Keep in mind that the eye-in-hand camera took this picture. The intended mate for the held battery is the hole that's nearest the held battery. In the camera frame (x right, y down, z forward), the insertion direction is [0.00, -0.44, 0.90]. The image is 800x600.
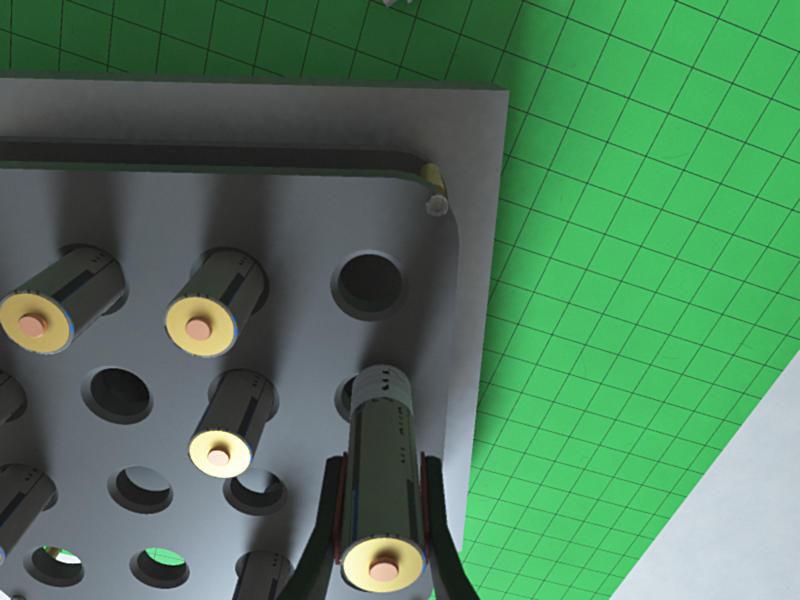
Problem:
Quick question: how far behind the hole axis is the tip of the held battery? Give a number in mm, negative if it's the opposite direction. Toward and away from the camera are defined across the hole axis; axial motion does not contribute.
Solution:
-5.3
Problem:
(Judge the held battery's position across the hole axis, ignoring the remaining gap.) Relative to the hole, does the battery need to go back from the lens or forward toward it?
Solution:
Back from the lens, 5.3 mm.
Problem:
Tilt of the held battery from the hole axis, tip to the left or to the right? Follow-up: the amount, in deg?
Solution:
Left, 2°
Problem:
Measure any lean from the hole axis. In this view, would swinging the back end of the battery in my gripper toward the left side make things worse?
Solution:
No
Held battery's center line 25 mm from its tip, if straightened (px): [377, 459]
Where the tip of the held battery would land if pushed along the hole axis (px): [381, 384]
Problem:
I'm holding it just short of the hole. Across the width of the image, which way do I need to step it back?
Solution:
To the left.
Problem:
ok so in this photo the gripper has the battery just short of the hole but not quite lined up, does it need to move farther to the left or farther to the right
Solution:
farther to the left
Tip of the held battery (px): [381, 388]
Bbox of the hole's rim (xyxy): [340, 376, 398, 424]
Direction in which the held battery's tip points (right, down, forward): [-0.04, -0.44, 0.90]
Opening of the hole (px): [369, 401]
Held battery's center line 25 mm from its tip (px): [382, 459]
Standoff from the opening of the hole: 1.7 mm
